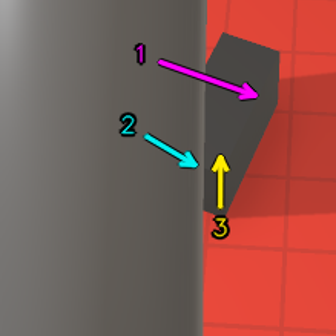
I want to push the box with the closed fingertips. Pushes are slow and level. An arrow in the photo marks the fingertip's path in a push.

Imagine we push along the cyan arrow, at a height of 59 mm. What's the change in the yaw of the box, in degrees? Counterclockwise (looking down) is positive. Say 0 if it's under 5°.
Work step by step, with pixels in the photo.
The push goes from (146, 136) to (194, 165).
In the photo, it goes mostly right.
The center of mass is at (223, 125). Projected to the push's height, it's at (222, 110).
The push's line passes below the center of mass.
Pushing right, below the center of mass, turns it counterclockwise.
Answer: 29
